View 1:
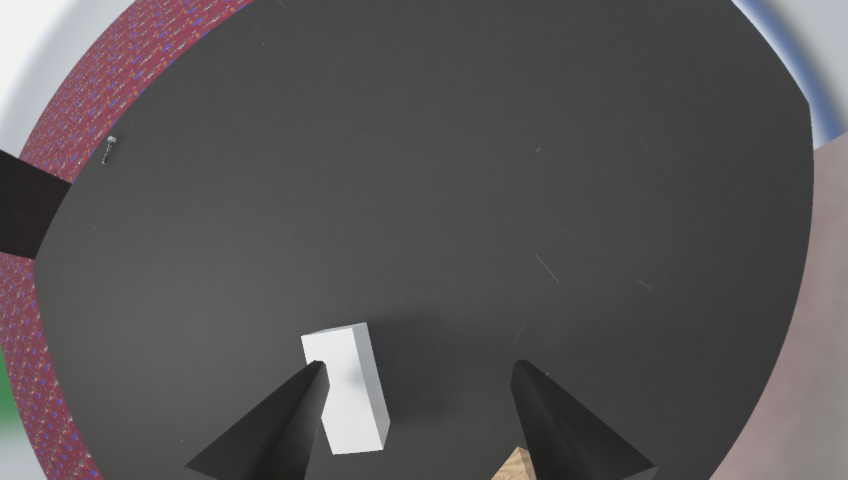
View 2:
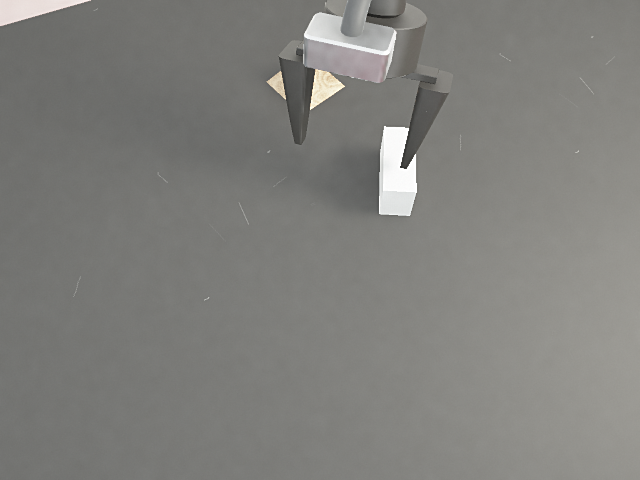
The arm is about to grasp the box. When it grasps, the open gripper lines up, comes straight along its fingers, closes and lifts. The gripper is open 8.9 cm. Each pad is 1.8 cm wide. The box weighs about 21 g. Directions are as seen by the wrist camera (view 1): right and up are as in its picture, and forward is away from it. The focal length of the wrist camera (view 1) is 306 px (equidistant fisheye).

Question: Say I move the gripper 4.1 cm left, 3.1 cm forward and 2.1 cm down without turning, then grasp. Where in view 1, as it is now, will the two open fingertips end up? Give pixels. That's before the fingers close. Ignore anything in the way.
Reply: [284, 376] and [427, 385]

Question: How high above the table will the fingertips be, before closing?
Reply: 2.0 cm

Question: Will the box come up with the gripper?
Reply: Yes.
